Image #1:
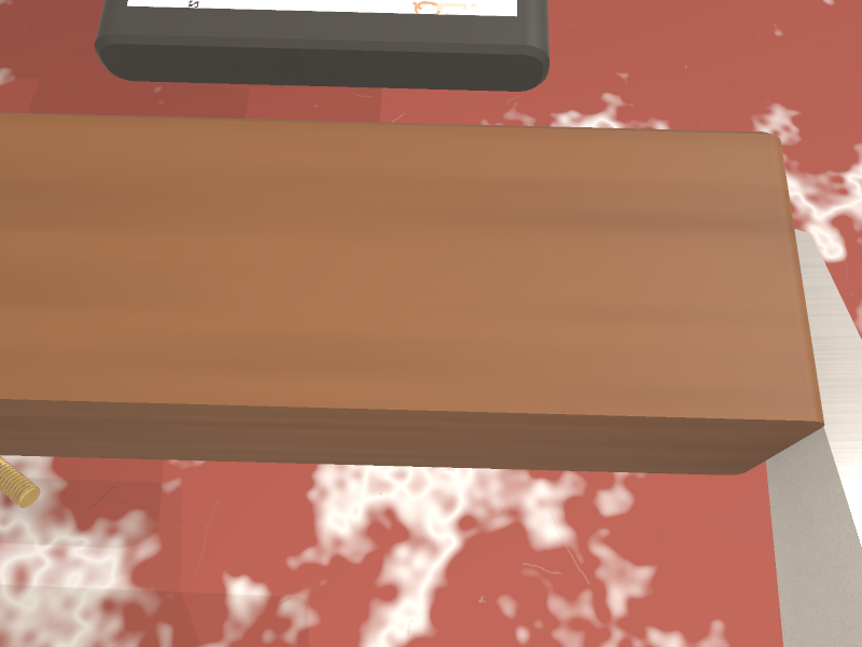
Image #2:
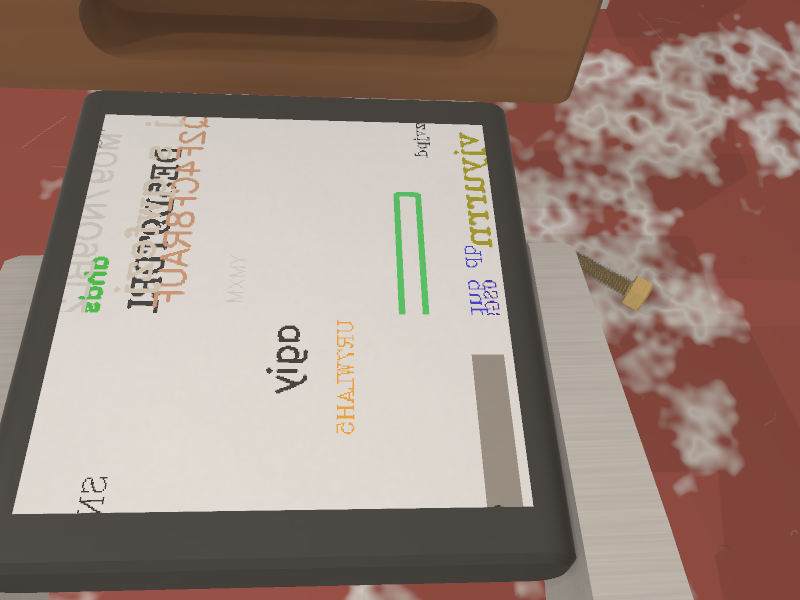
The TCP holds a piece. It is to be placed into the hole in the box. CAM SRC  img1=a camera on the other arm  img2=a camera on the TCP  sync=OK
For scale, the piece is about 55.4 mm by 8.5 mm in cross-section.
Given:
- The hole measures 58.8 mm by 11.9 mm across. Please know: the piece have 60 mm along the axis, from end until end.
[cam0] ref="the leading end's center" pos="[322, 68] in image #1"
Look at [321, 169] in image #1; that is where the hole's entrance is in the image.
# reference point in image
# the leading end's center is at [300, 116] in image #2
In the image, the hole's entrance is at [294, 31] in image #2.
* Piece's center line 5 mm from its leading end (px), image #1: [325, 35]
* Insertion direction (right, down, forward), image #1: [-0.03, 0.93, -0.37]
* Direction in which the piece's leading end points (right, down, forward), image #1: [-0.03, 0.93, -0.37]
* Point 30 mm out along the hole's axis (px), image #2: [286, 192]
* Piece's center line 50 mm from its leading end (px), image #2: [284, 477]
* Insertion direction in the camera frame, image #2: [-0.04, -0.84, 0.54]
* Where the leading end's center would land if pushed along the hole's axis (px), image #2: [302, 40]
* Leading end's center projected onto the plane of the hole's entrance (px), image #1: [312, 176]

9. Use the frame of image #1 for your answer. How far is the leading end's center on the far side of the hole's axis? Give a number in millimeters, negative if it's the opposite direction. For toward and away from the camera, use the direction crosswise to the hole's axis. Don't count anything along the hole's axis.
2

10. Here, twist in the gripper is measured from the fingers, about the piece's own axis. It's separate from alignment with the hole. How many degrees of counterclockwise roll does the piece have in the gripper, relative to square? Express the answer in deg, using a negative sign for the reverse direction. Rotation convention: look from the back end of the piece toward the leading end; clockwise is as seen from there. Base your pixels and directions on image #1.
-4
